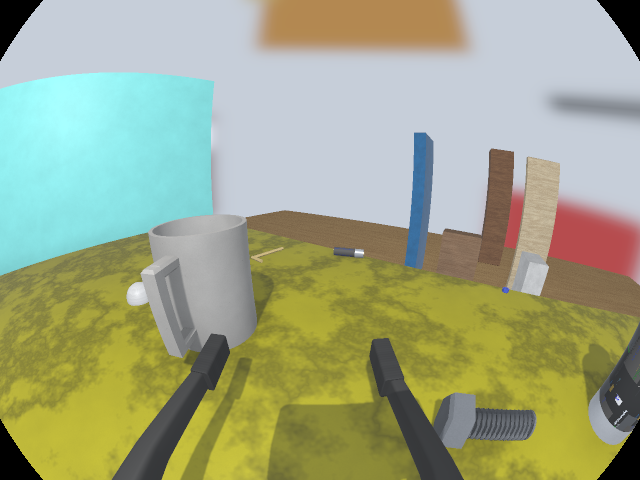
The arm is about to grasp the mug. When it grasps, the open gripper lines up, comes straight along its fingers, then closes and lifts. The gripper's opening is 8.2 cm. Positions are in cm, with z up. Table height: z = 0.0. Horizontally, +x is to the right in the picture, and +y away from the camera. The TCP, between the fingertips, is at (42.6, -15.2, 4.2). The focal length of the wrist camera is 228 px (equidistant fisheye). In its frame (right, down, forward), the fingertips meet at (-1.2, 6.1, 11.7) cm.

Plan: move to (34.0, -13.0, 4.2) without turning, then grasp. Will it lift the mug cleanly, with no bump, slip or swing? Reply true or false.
true

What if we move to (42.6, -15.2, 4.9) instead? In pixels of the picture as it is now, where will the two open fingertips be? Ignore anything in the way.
(225, 335) and (372, 338)

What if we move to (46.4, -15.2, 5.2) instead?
(289, 336) and (433, 329)
